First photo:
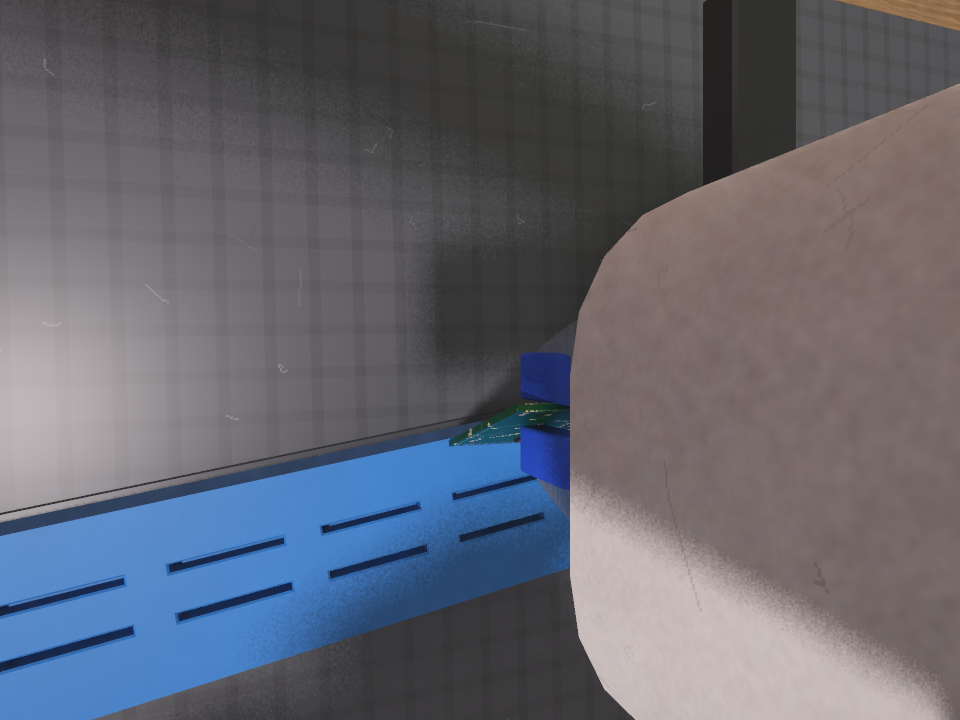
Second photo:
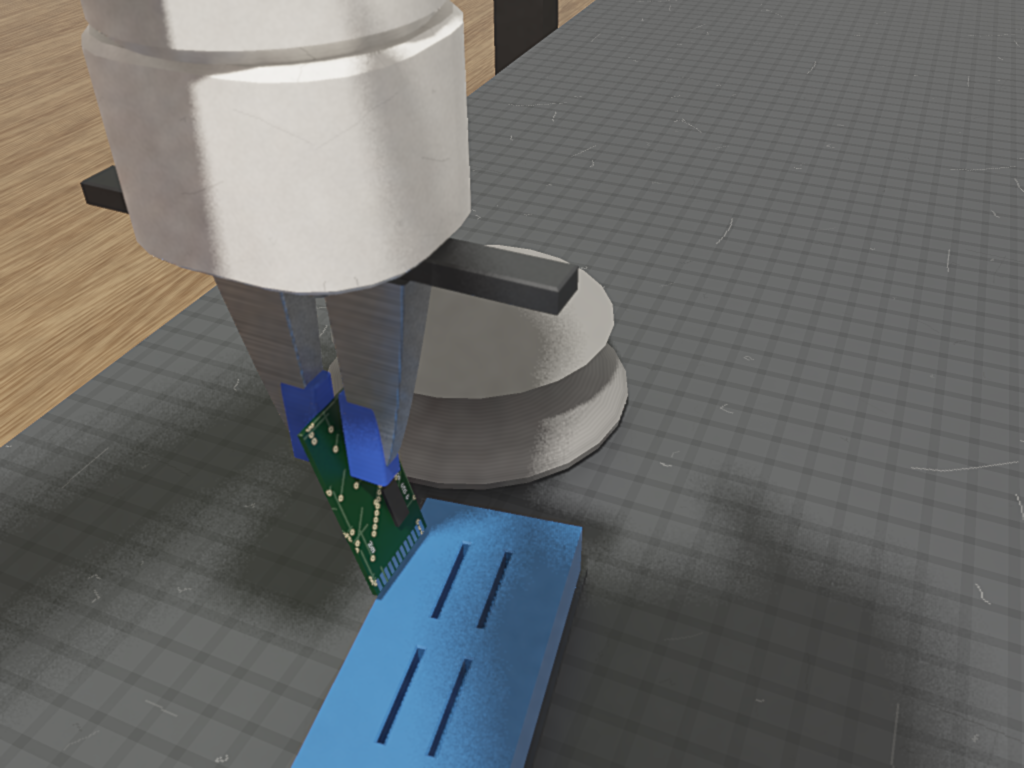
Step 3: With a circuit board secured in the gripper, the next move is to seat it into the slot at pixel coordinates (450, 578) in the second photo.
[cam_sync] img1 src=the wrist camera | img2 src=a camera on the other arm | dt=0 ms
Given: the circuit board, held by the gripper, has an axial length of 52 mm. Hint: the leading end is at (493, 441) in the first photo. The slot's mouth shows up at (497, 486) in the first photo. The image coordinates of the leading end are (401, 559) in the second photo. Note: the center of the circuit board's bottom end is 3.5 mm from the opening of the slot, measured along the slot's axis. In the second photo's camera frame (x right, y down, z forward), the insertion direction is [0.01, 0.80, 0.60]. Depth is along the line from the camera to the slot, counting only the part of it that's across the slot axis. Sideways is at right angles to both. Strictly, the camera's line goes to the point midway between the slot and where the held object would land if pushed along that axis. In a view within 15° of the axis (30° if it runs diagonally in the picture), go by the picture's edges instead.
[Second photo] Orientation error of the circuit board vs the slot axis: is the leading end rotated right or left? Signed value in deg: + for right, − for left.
14

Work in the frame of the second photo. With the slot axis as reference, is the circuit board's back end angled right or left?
Left

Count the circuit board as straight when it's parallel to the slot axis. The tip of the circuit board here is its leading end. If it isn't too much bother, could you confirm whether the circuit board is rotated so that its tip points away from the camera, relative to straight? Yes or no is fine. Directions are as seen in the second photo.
No

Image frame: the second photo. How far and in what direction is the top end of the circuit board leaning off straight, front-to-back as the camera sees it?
7° away from the camera

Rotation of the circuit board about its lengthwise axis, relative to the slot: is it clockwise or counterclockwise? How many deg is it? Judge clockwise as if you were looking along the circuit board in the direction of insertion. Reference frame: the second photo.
Clockwise, 9 deg

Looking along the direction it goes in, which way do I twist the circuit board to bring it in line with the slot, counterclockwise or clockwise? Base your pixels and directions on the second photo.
Twist it 9° counterclockwise.

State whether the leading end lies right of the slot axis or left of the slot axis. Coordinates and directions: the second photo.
Left

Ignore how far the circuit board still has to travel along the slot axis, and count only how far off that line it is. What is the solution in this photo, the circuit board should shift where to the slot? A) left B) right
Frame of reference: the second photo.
B

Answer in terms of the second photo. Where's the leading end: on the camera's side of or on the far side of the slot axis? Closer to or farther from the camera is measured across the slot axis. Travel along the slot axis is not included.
Far side

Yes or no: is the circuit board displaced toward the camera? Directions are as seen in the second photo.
No
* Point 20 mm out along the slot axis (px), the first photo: (526, 502)
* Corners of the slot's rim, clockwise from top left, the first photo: (453, 493), (538, 472), (539, 479), (454, 500)
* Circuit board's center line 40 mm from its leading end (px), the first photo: (553, 416)
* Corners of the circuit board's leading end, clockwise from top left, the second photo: (422, 526), (427, 526), (377, 596), (372, 595)
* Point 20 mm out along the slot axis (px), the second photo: (446, 524)
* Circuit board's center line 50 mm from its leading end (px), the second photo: (333, 406)
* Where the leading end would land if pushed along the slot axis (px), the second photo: (402, 568)
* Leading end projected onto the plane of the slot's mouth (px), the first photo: (489, 439)

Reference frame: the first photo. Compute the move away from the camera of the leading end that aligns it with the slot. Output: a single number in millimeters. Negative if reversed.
8

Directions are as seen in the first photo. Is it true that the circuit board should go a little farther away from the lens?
Yes

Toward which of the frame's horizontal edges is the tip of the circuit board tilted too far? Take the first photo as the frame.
Toward the bottom edge

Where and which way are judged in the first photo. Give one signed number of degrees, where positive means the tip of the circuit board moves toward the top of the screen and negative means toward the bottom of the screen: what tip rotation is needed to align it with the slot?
13
